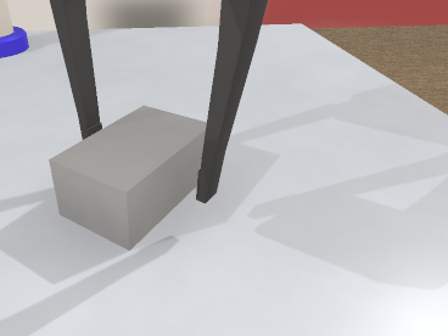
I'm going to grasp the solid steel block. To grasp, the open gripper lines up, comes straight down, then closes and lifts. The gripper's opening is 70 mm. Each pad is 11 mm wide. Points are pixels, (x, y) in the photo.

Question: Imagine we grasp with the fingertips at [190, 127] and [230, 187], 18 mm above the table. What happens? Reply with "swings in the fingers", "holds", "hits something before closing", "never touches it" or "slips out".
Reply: slips out
